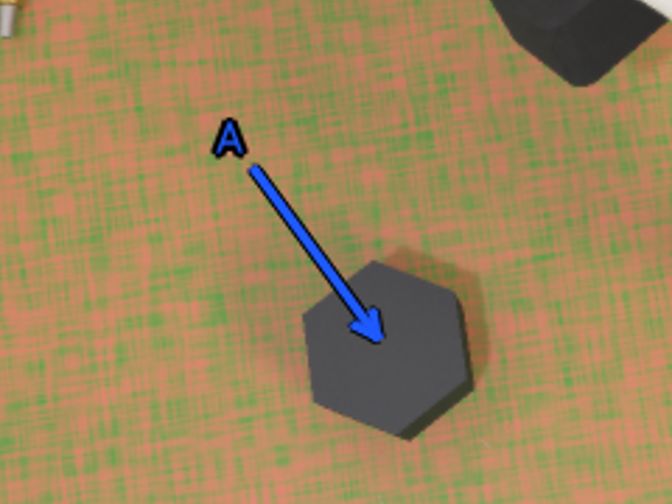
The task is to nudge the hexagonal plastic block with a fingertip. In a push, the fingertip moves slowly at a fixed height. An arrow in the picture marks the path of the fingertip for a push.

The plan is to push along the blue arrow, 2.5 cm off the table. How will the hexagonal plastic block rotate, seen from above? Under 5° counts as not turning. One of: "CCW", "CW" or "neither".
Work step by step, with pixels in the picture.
The push goes from [254, 169] to [377, 336].
In the picture, it goes mostly down.
The center of mass is at [391, 353]. Projected to the push's height, it's at [388, 350].
The push's line passes through the center of mass.
Pushing down, through the center of mass, slides it with almost no turn.
Answer: neither
